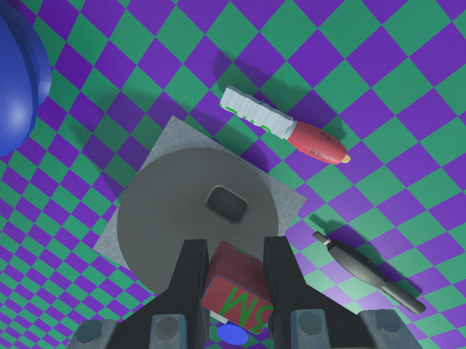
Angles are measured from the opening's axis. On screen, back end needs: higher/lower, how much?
Lower, 3°
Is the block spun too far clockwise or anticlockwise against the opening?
anticlockwise
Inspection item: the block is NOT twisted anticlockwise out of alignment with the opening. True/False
False
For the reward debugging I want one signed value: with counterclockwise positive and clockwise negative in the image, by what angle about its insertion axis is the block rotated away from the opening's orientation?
3°
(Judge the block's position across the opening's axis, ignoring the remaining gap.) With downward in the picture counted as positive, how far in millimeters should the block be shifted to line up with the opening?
-5.0 mm
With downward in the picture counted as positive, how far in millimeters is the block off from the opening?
+5.0 mm
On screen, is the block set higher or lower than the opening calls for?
lower
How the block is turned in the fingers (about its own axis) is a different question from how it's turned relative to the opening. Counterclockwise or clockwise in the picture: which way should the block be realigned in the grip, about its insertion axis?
counterclockwise
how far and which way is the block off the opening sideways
2.7 mm right
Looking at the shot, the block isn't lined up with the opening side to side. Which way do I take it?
Left
